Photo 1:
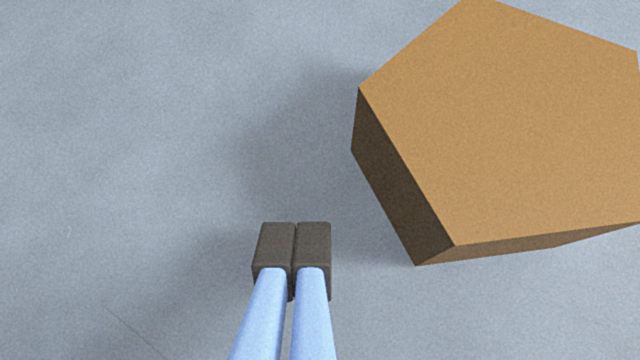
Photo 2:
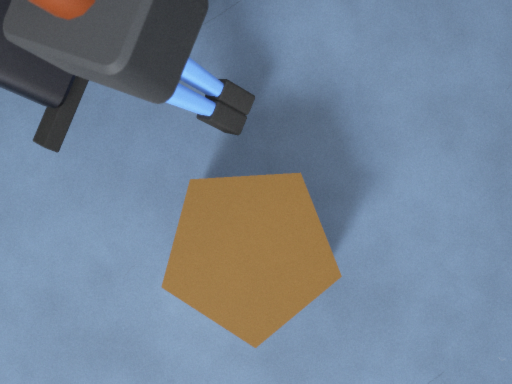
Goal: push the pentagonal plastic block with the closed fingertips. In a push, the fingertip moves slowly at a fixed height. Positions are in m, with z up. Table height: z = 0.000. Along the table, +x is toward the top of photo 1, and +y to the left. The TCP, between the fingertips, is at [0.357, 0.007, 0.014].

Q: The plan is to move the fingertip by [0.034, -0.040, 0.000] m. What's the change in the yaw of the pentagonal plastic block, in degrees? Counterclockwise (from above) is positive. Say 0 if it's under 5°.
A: -19

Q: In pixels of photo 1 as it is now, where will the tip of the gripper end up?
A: [416, 140]

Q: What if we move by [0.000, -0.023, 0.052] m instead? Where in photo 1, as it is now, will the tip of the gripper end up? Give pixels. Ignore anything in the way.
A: [405, 183]
